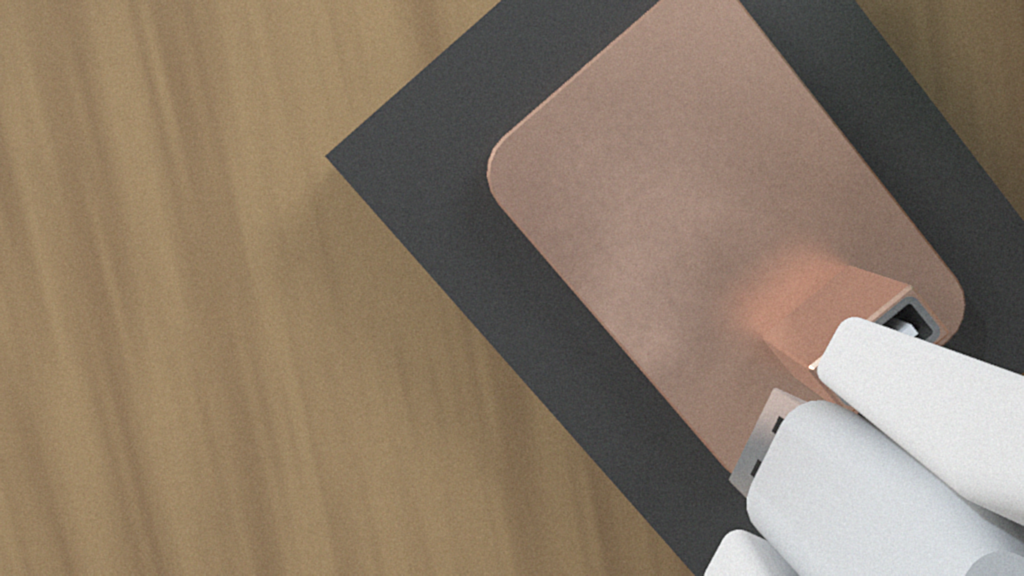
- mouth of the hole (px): (880, 351)
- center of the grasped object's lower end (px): (767, 441)
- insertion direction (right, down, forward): [-0.03, -0.15, 0.99]
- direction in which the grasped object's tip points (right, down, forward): [-0.07, -0.11, 0.99]
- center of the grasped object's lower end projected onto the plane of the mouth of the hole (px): (763, 436)
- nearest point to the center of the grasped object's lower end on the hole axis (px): (886, 354)
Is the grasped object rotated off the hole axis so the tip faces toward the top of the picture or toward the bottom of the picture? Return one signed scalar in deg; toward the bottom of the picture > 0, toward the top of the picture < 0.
2
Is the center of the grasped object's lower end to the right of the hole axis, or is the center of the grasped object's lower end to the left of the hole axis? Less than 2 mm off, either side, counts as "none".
left
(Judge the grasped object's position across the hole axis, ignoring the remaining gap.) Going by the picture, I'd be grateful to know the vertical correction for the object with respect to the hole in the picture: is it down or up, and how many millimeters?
Up, 10 mm
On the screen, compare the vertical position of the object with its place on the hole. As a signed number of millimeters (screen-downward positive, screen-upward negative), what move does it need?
-10 mm
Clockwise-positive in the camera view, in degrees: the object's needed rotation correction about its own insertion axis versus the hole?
24°
